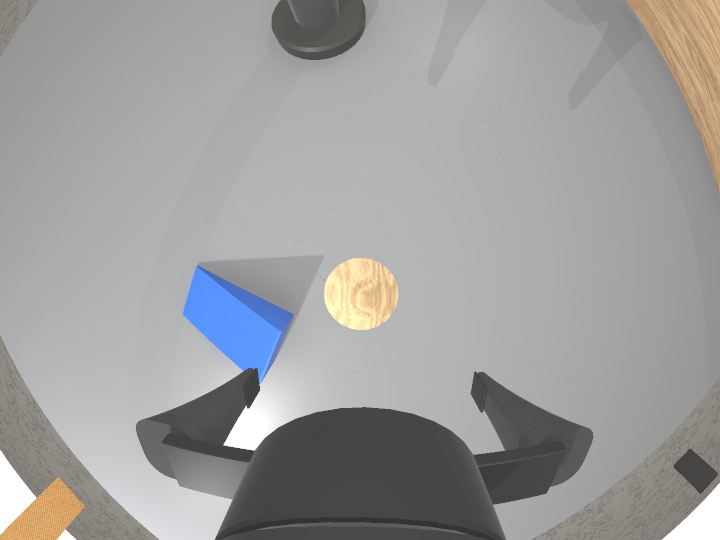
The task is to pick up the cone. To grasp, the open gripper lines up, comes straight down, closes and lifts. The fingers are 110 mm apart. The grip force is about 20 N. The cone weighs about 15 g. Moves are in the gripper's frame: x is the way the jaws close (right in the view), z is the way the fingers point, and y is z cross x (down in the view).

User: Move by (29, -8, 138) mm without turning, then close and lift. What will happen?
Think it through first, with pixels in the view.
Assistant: Open fingertips: (338, 298) and (458, 299)
Their height above the table: 6 mm
Way in: a finger hits the cone at (337, 296).
Answer: A finger hits the cone on the way in.

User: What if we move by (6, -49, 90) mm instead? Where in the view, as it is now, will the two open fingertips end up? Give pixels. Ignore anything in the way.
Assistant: (301, 260) and (450, 262)

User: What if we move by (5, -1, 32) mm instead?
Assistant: (283, 353) and (465, 355)

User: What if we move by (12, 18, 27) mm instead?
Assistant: (294, 384) and (473, 385)

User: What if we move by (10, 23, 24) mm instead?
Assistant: (290, 394) and (470, 395)
